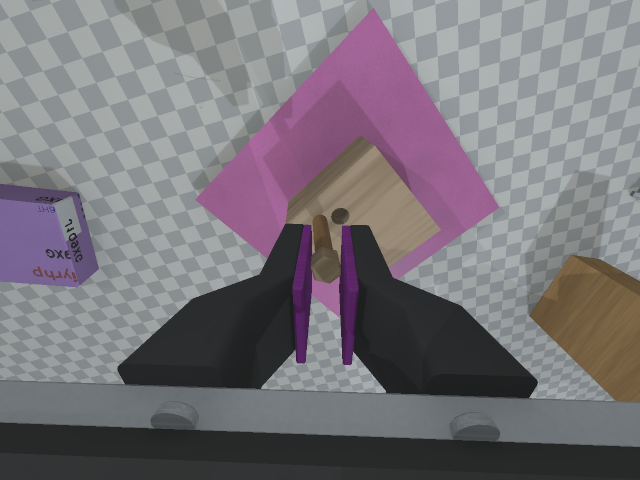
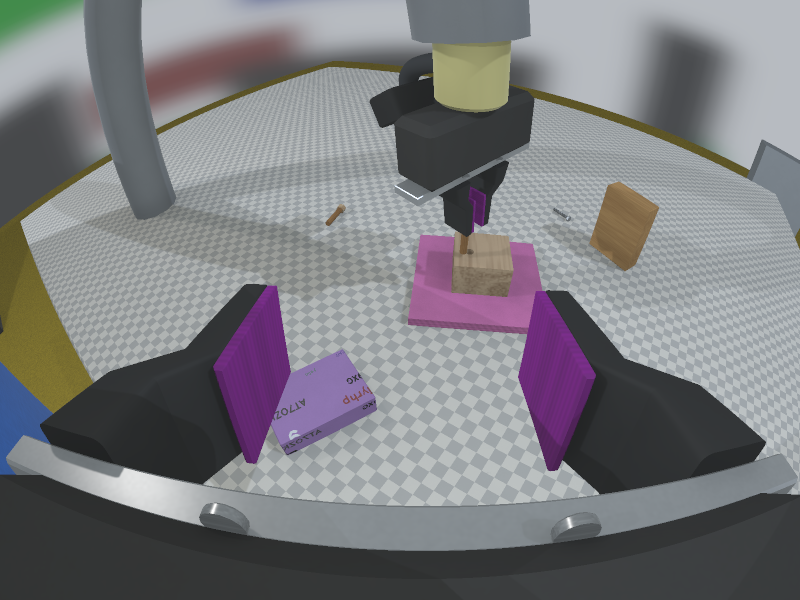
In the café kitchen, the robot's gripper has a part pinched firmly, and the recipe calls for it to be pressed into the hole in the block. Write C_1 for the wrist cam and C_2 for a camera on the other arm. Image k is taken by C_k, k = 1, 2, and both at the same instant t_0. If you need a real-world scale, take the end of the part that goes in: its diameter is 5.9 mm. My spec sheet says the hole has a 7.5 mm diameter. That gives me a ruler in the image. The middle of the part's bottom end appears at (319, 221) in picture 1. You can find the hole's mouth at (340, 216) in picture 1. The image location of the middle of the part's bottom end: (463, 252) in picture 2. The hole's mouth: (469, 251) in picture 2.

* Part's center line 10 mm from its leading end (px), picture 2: (464, 242)
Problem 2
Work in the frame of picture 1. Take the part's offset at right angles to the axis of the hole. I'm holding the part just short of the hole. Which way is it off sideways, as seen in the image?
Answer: Left.
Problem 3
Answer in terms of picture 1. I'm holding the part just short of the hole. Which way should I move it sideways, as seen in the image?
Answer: Right.
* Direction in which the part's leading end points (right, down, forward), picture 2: [0.02, 0.69, 0.72]
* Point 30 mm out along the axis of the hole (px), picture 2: (473, 221)
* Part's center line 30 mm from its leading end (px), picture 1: (325, 262)
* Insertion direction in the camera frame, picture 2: [0.02, 0.69, 0.72]
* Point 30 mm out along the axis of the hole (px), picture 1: (351, 253)
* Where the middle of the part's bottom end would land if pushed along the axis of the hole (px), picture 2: (462, 256)
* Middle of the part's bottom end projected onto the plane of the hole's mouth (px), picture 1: (319, 217)
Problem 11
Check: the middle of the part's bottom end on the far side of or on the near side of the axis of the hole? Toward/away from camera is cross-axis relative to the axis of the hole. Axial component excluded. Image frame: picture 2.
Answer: Near side
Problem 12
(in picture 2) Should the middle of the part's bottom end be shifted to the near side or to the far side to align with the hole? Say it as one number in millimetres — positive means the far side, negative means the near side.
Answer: 6.9
